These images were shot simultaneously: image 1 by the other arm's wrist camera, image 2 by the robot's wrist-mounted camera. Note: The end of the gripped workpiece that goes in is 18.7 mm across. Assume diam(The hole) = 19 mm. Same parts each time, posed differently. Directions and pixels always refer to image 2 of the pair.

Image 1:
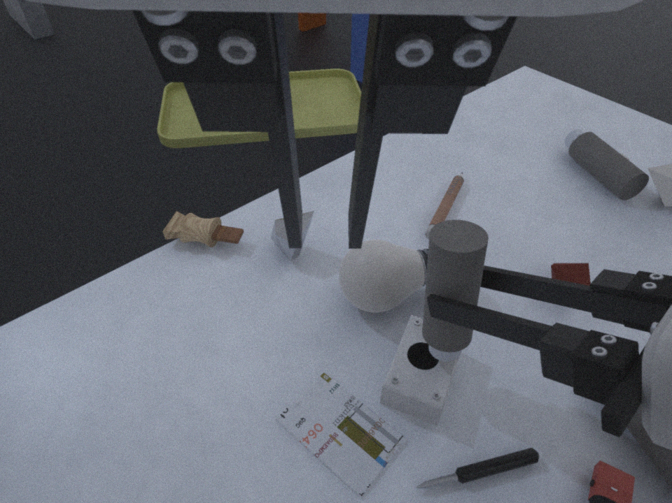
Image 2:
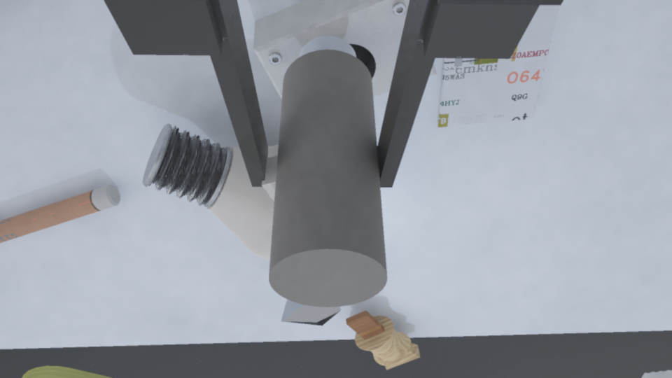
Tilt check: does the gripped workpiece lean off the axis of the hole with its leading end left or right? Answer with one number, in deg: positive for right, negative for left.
5

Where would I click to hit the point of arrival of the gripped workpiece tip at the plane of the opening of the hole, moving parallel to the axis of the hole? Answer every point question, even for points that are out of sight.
(326, 47)

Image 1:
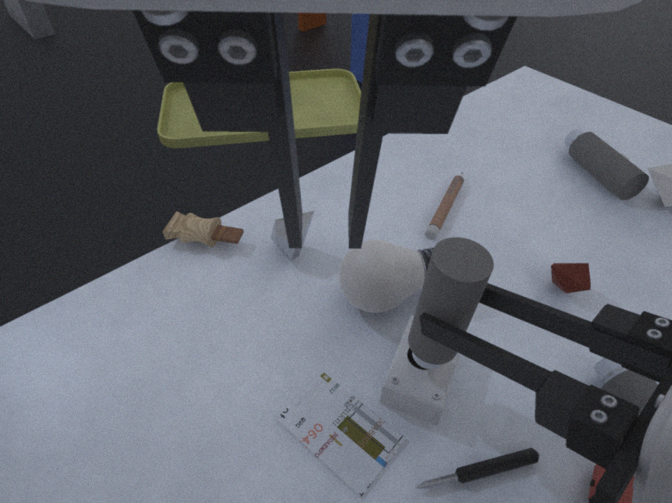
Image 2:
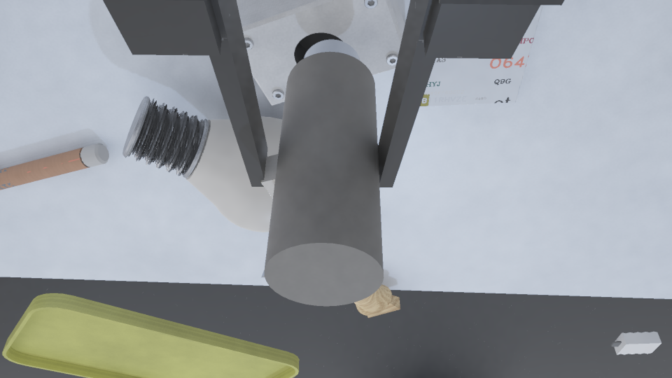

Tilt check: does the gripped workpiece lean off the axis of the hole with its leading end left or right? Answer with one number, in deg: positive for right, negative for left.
2

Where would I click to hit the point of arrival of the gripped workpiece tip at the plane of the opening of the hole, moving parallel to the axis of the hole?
(331, 44)
